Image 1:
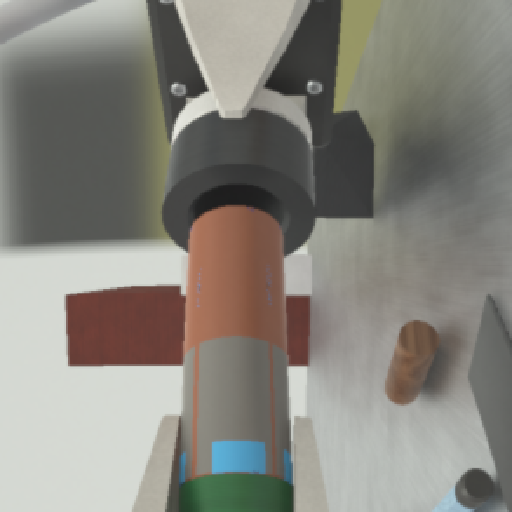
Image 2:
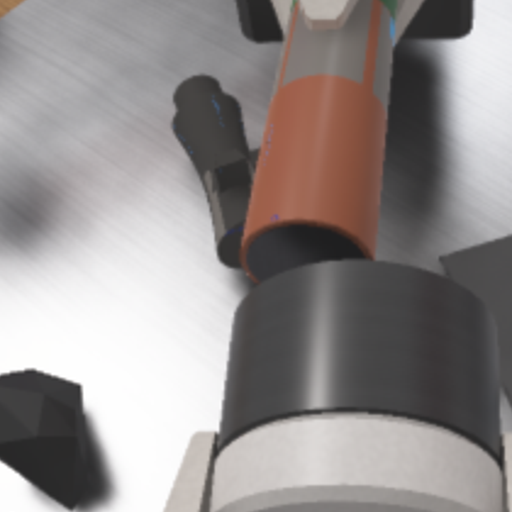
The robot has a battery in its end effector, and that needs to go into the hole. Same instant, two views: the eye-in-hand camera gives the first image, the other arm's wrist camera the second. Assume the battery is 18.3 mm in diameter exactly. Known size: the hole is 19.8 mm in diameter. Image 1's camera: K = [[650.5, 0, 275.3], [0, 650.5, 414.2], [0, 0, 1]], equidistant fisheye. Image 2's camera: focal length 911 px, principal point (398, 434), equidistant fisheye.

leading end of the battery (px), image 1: (236, 235)
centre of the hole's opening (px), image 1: (238, 219)
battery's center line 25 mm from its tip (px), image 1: (235, 344)
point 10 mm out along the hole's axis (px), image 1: (237, 254)
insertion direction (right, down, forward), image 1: [0.00, -0.91, 0.42]
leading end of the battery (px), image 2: (306, 264)
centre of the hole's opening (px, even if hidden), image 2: (364, 338)
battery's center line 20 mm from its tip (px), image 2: (321, 158)
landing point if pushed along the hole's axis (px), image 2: (299, 339)
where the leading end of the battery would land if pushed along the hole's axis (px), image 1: (238, 193)

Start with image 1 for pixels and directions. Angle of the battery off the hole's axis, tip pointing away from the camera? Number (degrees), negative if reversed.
-1

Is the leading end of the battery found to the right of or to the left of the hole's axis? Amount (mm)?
0.4 mm left

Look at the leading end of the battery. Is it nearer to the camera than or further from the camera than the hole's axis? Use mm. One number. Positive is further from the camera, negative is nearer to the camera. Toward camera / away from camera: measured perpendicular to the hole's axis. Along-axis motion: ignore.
-8.3

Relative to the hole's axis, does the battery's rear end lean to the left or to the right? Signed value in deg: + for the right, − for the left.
+2

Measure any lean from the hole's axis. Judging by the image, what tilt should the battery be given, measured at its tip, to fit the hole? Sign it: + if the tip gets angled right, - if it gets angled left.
2°

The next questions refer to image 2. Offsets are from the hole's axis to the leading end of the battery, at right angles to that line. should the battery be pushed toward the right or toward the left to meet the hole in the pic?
toward the right

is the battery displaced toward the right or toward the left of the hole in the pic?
toward the left
